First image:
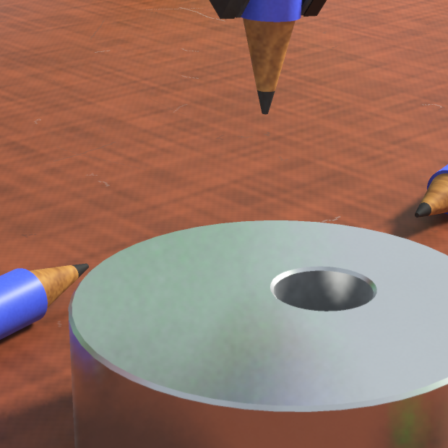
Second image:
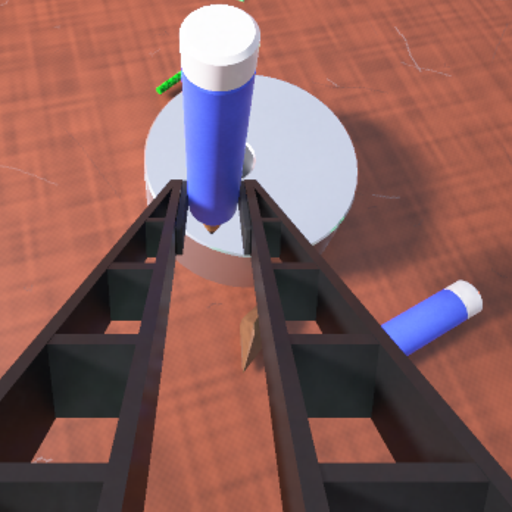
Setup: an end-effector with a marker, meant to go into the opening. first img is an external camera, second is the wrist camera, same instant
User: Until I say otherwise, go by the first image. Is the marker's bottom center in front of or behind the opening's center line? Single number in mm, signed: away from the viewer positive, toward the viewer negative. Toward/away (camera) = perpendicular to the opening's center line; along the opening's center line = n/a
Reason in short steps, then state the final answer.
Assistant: The first image: bottom at (265, 113), opening at (323, 288)
The second image: bottom at (211, 232), opening at (228, 158)
Let g be the gap along the axis, d the offset away from the first image's camera, and s the offset to the right in the first image
s ≈ -13.5 mm
In the first image it looks 38.6 mm out along the axis: 0.91 g + 0.42 d + 0.01 s = 38.6
In the second image it looks -24.0 mm out along the axis: 0.54 g - 0.79 d + 0.28 s = -24.0
Solving: g = 23.4 mm, d = 41.6 mm
Answer: 41.6

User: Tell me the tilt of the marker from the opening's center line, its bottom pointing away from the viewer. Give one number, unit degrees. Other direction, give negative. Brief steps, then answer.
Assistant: Bottom at (265, 113)
20 mm back along its center line: (268, 24)
If it were straight, that would be at (266, 25)
The difference has a component of 1.2 px away from the viewer
At about 1.1 px/mm, that's 1.2 / 1.1 = 1.1 mm
Its back end leans asin(1.1 / 20) = 3° that way, so its bottom points toward the viewer
Answer: -3

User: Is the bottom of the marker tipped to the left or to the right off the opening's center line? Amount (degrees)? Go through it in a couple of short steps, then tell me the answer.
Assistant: Bottom at (265, 113)
20 mm back along its center line: (268, 24)
If it were straight, that would be at (266, 25)
The difference has a component of 2.3 px to the right
At about 4.57 px/mm, that's 2.3 / 4.57 = 0.5 mm
Its back end leans asin(0.5 / 20) = 1° that way, so its bottom points to the left
Answer: 1° left
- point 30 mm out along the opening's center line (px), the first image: (328, 147)
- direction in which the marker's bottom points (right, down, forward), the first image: [-0.04, 0.93, 0.36]
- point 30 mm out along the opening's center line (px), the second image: (236, 112)
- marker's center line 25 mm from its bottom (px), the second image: (213, 198)
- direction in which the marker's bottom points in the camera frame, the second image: [-0.02, 0.50, 0.87]
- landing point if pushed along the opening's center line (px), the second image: (207, 259)
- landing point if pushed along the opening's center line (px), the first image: (263, 211)
